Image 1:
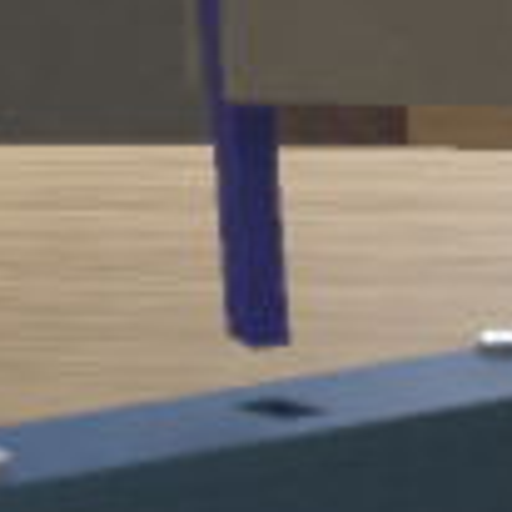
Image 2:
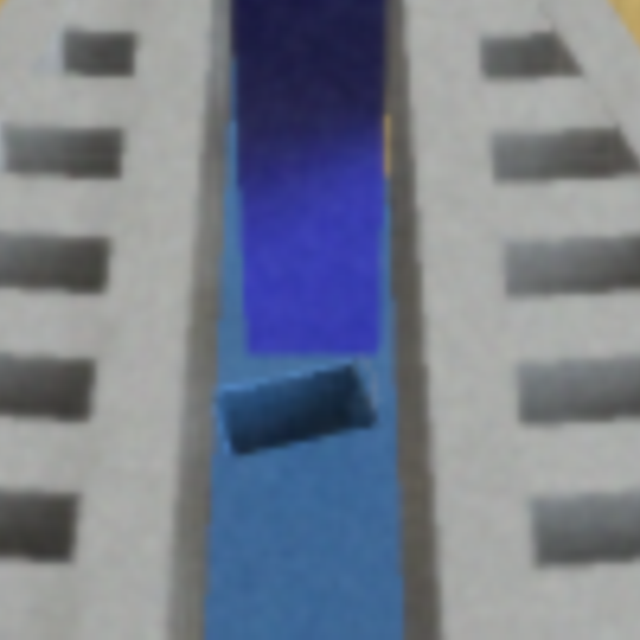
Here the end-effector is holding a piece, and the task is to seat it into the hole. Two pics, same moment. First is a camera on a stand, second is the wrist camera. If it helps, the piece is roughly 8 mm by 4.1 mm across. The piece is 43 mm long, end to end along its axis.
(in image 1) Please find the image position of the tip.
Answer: (258, 341)
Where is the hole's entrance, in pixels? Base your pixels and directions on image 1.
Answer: (280, 408)
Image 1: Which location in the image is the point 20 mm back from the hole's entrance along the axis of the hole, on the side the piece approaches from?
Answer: (274, 203)
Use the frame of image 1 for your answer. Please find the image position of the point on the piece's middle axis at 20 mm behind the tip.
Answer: (244, 137)
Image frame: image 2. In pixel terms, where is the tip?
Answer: (313, 333)
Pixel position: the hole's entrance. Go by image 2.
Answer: (293, 407)
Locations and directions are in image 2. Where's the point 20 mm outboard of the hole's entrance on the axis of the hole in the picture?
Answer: (293, 229)
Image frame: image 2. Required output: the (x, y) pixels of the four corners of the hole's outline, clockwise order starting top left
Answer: (213, 391), (350, 362), (374, 422), (234, 453)
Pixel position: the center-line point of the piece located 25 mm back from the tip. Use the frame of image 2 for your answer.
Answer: (309, 63)
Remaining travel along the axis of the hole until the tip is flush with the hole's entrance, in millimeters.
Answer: 7 mm
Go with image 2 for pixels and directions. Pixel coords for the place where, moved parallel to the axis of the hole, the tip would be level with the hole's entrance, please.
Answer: (312, 387)
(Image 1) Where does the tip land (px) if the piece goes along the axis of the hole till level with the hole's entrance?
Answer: (260, 407)
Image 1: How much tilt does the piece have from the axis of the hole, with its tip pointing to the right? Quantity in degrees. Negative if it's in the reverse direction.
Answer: 2
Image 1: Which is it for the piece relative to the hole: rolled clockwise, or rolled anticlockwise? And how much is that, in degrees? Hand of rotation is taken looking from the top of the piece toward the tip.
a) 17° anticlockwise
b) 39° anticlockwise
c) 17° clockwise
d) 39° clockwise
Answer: c
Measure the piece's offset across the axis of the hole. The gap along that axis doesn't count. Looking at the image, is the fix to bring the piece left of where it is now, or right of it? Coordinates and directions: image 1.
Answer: The fix is to bring it right.
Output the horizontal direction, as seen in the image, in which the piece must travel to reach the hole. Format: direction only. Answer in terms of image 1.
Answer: right
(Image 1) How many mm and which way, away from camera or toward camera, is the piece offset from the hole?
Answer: 1 mm away from the camera.
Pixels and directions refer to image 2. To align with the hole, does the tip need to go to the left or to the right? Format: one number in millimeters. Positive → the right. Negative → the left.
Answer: -1
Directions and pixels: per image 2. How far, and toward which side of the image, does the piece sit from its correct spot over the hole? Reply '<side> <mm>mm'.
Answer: right 1mm
